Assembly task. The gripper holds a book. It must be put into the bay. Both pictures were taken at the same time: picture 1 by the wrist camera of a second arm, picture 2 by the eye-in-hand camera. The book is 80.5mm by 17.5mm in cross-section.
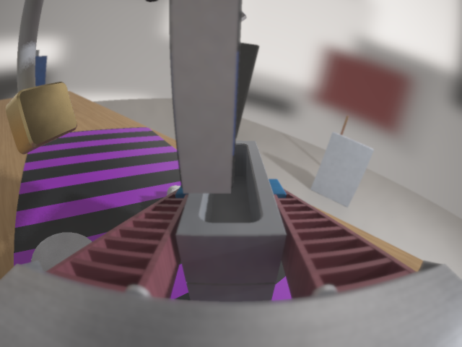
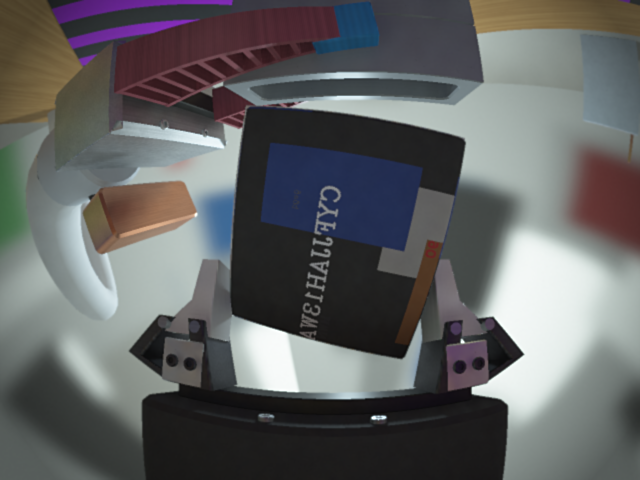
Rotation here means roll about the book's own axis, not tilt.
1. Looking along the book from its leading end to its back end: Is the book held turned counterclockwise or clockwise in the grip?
Clockwise

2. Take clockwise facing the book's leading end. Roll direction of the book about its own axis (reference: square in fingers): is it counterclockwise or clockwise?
Clockwise

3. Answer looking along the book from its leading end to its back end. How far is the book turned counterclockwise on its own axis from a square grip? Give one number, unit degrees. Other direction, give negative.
-10
